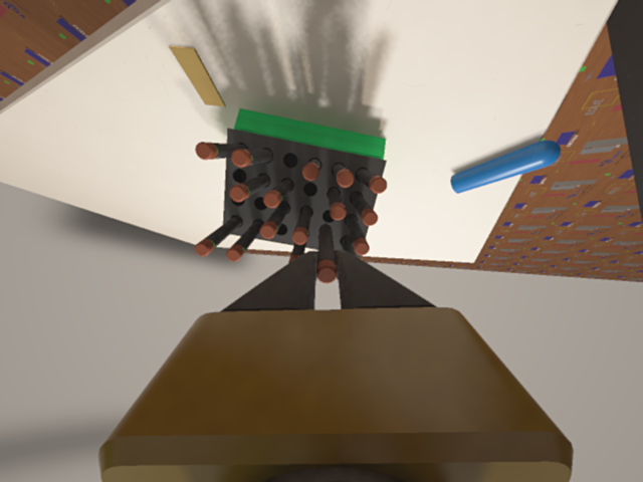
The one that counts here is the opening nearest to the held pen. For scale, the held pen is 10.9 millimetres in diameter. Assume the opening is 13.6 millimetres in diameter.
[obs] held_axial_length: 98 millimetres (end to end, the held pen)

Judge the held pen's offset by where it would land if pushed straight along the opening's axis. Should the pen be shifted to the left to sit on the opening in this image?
No

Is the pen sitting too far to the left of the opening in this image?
Yes

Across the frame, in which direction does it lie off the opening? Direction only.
left
